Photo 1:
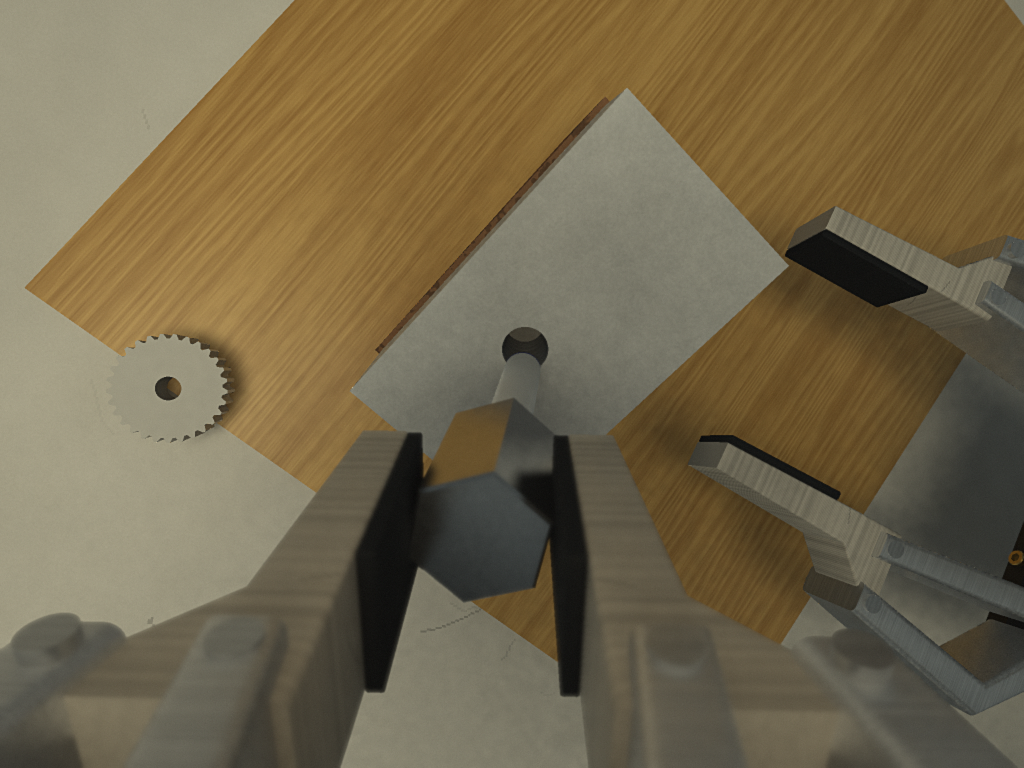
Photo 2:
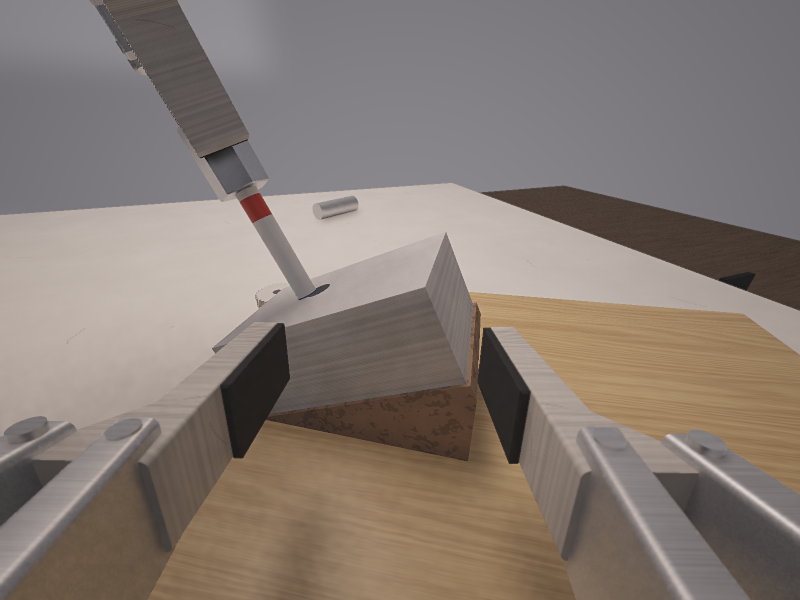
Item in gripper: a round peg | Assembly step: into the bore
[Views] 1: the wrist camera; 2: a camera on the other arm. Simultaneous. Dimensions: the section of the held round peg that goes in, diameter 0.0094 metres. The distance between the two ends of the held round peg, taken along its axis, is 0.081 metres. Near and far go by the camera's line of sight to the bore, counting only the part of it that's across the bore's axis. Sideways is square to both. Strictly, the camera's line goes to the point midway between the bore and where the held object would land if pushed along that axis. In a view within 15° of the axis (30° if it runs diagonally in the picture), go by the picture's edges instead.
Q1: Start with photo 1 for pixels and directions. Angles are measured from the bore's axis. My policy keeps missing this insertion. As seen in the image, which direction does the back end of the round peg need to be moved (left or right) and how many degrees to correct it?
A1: Right, 4 degrees

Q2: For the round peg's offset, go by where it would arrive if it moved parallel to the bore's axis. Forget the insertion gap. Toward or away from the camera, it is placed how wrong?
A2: Too far away from the camera

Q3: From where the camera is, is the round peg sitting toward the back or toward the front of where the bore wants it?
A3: back

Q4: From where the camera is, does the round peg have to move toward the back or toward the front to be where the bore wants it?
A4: front

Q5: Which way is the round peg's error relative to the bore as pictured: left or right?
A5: Left

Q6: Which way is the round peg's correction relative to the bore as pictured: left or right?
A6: Right
